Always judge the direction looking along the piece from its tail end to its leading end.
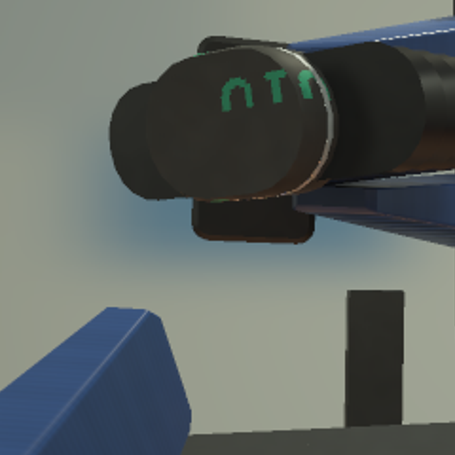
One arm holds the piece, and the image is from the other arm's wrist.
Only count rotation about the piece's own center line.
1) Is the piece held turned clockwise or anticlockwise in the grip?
clockwise

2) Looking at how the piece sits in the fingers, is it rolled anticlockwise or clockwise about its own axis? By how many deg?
clockwise, 7 degrees
